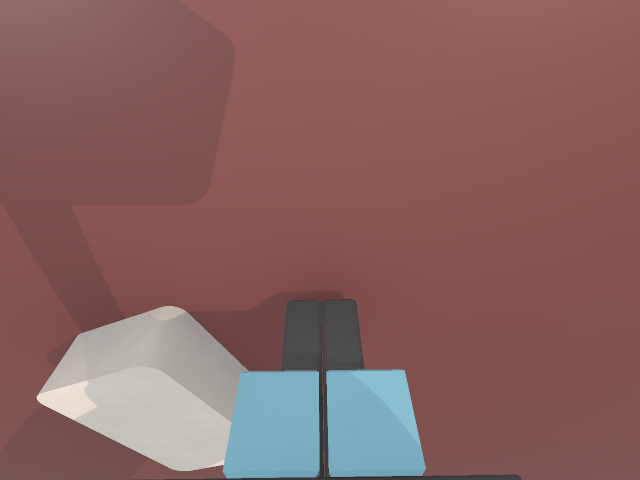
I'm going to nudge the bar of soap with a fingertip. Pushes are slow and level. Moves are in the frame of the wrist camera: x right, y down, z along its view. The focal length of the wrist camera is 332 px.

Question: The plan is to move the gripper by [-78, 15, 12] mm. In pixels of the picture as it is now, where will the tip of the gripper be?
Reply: [131, 342]

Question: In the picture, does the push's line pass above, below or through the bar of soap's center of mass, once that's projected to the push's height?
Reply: Above it

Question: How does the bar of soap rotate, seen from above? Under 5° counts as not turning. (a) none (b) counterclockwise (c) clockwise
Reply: b
